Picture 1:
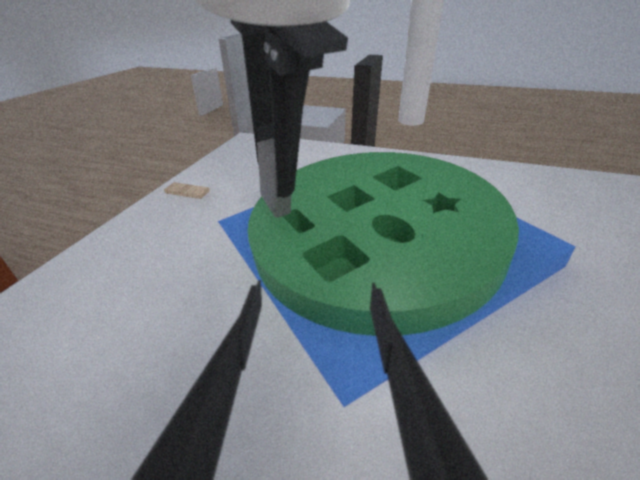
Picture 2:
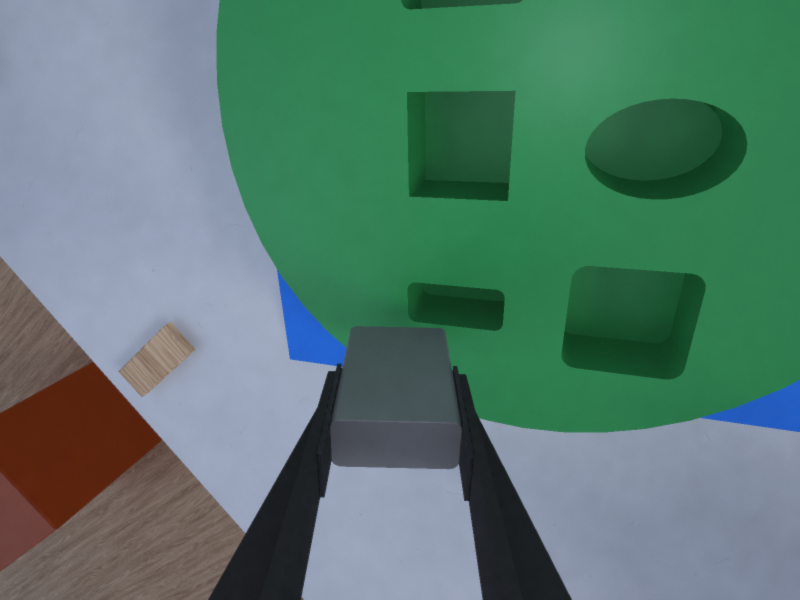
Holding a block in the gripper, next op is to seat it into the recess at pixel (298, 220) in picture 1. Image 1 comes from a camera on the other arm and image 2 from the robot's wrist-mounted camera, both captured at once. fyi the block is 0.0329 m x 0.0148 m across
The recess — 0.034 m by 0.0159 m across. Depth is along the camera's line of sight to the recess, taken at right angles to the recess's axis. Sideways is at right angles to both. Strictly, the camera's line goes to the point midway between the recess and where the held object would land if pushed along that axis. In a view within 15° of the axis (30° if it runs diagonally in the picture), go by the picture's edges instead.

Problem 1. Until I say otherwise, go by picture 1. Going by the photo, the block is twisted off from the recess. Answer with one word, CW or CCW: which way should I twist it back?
CCW
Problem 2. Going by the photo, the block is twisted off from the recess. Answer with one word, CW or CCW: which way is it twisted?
CW
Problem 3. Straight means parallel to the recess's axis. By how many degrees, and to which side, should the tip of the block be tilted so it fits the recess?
8° to the right
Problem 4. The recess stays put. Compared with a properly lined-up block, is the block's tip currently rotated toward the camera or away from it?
The tip is rotated 14° away from the camera.
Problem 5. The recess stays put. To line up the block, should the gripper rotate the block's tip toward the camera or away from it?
Rotate the tip 14° toward the camera.
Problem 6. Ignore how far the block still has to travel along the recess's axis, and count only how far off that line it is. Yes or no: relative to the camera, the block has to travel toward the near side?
Yes
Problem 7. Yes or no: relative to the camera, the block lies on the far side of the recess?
Yes
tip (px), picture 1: (275, 202)
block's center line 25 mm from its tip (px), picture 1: (275, 180)
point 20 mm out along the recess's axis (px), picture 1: (294, 200)
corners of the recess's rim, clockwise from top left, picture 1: (280, 214), (296, 208), (316, 226), (299, 234)
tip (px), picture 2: (397, 345)
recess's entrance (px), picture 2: (454, 306)
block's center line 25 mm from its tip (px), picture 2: (396, 386)
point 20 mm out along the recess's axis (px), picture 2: (443, 334)
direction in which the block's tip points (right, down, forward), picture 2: [0.02, -0.40, 0.92]
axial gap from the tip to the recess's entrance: 1.37 cm
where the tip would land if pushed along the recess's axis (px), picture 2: (407, 326)
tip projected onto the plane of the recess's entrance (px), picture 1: (278, 215)
